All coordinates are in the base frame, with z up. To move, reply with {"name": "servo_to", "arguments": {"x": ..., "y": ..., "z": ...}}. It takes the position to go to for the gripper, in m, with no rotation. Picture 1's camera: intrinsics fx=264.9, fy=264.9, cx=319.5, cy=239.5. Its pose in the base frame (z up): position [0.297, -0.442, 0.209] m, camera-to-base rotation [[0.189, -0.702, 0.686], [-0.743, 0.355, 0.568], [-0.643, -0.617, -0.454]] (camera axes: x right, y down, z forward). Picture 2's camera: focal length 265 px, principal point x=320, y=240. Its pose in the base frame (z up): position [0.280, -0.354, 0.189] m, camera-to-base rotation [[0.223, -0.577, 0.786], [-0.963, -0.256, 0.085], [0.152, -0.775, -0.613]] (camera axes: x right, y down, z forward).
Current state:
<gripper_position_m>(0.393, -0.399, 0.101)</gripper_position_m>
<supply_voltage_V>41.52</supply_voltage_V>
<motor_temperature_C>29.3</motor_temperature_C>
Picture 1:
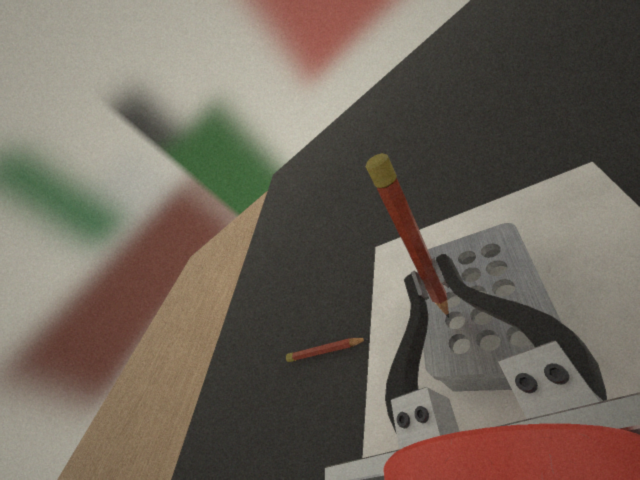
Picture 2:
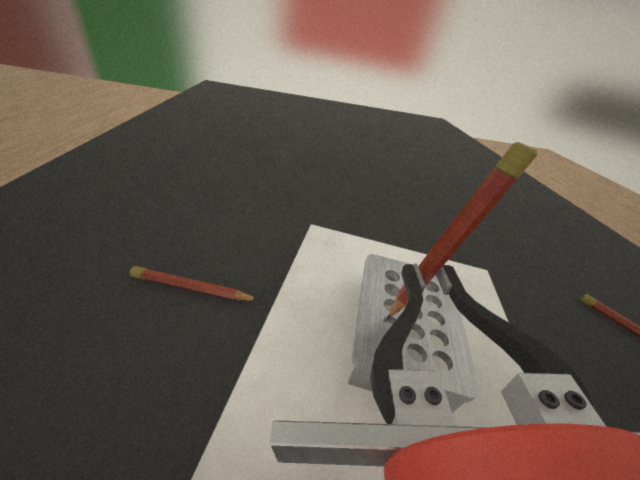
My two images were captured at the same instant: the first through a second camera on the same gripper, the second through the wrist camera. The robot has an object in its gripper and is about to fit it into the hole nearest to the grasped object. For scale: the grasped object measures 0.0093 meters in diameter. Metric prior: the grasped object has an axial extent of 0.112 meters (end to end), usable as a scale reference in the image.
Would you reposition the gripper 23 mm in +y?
{"name": "servo_to", "arguments": {"x": 0.393, "y": -0.376, "z": 0.101}}

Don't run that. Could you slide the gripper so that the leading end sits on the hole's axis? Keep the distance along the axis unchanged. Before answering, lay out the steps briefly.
Now at (0.393, -0.399, 0.101)
Move by (-0.002, -0.003, 0.000)
x: 0.393 - 0.002 = 0.391
y: -0.399 - 0.003 = -0.402
z: 0.101 + 0.000 = 0.101
So: {"name": "servo_to", "arguments": {"x": 0.391, "y": -0.402, "z": 0.101}}
